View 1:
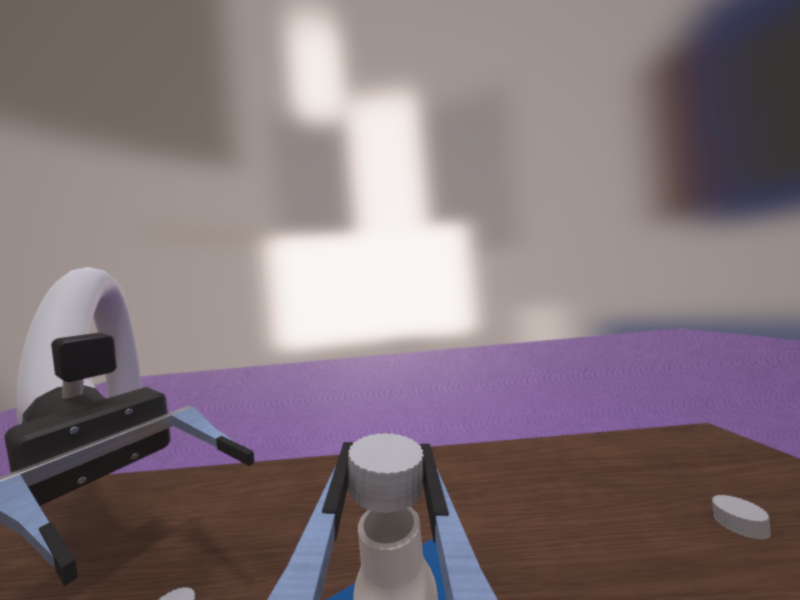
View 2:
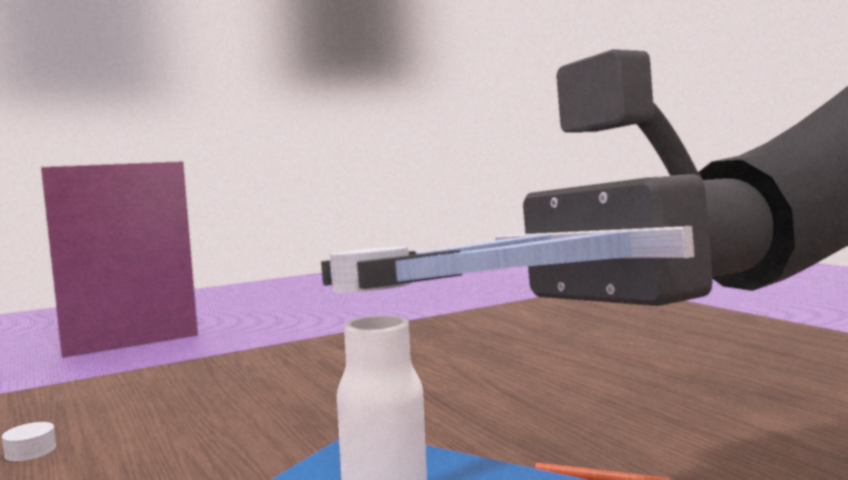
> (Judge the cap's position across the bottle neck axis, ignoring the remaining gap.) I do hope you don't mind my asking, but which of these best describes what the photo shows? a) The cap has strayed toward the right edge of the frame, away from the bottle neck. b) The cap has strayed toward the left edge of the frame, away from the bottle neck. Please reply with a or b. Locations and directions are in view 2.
b
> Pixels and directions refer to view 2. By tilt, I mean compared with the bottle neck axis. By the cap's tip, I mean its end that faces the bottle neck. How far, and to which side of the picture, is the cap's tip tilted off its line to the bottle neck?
2° to the right
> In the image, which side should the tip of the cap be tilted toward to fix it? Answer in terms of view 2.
Left
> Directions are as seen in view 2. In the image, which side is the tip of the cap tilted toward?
Right
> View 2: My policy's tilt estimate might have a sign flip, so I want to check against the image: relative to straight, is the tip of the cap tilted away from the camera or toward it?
The tip is tilted toward the camera.
